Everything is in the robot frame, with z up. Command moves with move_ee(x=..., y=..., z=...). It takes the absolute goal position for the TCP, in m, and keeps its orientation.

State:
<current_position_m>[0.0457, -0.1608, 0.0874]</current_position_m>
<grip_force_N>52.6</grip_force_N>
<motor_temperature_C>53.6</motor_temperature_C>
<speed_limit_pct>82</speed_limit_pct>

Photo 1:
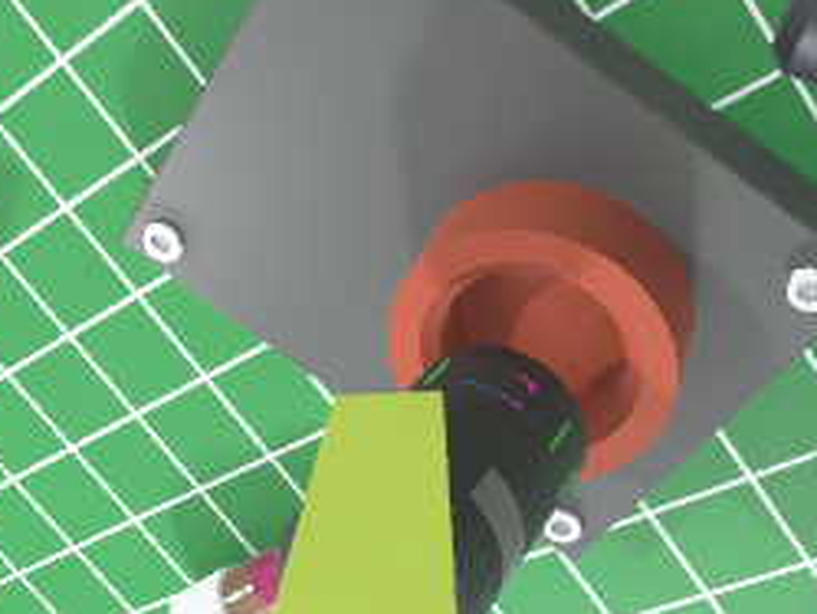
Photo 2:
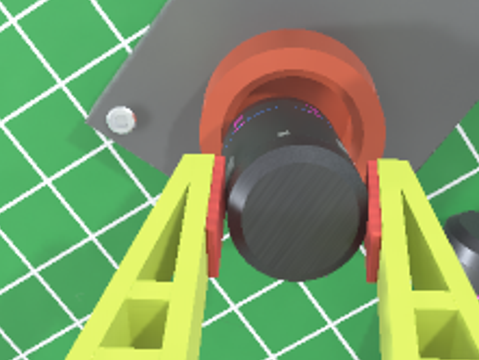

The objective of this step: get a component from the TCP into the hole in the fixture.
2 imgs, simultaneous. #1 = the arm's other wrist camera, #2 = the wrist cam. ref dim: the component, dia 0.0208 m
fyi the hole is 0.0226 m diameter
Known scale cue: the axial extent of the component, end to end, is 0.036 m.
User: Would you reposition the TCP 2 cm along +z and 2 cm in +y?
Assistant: move_ee(x=0.0457, y=-0.1408, z=0.1074)
